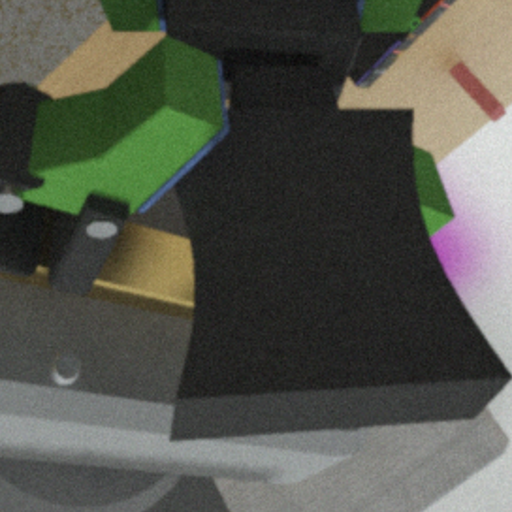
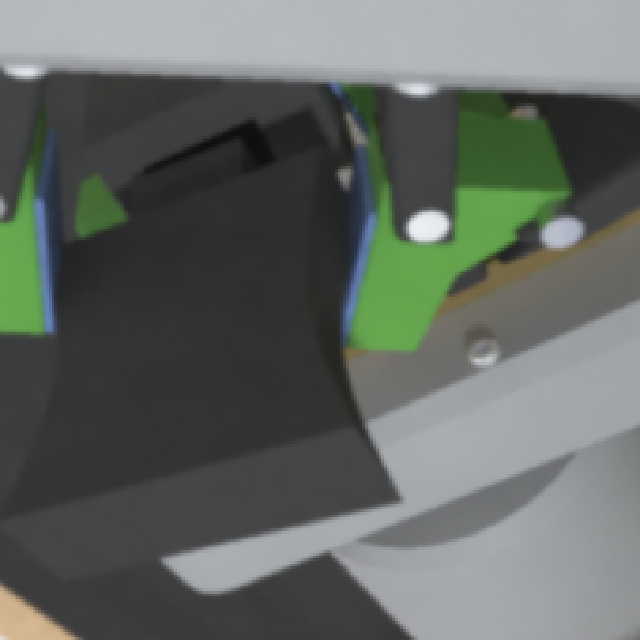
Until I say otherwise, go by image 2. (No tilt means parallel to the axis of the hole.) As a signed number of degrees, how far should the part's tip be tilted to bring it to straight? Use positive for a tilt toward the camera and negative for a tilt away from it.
-6°

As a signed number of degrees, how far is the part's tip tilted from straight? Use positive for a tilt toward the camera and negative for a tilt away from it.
+6°

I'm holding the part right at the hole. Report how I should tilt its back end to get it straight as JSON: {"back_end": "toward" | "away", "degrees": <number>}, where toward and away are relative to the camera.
{"back_end": "toward", "degrees": 6}

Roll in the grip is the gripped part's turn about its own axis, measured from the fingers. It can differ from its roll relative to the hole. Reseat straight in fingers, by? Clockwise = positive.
+30°

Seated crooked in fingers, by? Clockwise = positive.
-30°

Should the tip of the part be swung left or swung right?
It should be swung left.

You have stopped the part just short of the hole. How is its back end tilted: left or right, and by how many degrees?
Left, 3°

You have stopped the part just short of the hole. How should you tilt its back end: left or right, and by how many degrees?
Right, 3°

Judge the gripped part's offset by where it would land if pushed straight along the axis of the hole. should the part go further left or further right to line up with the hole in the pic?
further right

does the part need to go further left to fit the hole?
no

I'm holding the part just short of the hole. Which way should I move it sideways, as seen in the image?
Right.
